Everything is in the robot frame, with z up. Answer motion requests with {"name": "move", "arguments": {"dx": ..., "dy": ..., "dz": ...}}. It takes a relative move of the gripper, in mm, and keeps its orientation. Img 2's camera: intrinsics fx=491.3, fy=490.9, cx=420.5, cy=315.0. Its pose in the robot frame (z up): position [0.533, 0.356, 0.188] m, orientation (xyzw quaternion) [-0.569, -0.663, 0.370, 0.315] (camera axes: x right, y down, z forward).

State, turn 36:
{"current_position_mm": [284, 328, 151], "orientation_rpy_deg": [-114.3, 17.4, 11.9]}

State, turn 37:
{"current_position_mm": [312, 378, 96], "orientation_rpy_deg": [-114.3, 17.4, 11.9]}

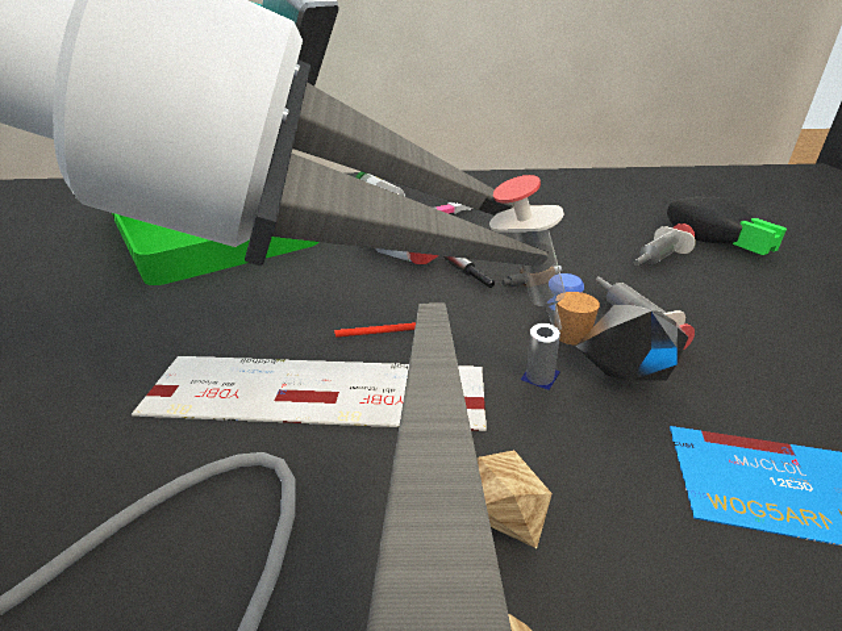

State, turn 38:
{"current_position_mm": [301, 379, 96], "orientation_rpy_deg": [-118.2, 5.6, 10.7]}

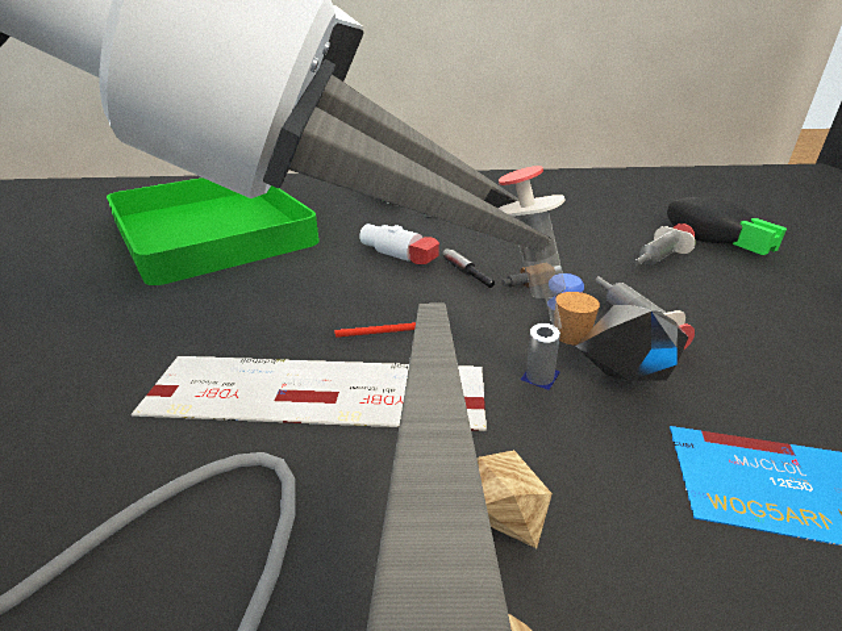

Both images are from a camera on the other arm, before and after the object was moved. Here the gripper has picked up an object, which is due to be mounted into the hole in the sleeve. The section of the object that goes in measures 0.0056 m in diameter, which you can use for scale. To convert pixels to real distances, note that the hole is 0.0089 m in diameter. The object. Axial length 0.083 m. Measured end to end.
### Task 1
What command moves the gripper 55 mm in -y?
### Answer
{"name": "move", "arguments": {"dx": 0, "dy": -55, "dz": 0}}

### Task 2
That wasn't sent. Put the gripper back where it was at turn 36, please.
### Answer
{"name": "move", "arguments": {"dx": -17, "dy": -51, "dz": 55}}

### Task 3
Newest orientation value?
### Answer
[-118.2, 5.6, 10.7]
